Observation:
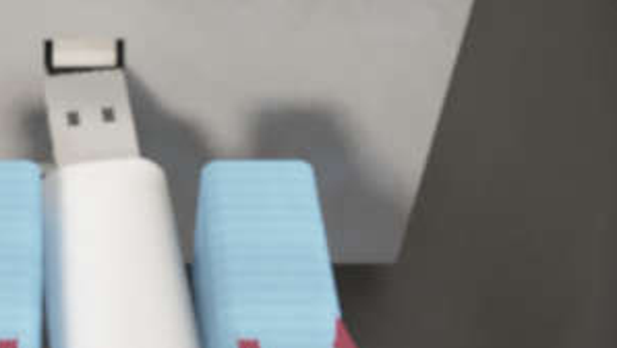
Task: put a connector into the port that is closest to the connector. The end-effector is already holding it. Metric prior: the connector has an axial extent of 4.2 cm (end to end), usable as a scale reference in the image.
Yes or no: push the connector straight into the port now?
No. Tilt the connector's back end 7.3 degrees left and 3.3 degrees to the near side, pivoting on its tip. Move the connector 2 mm to the near side. Then push it straight in.
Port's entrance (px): [84, 64]
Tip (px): [83, 93]
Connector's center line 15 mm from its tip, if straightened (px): [83, 215]
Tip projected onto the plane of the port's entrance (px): [83, 79]
